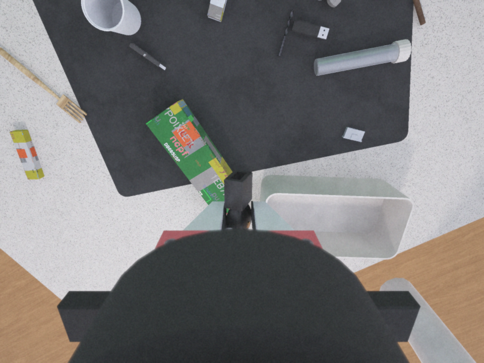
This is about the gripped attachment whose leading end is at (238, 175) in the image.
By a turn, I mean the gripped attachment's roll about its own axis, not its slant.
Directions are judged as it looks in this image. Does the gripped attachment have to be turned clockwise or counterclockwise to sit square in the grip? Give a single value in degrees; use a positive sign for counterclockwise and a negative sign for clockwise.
21.4
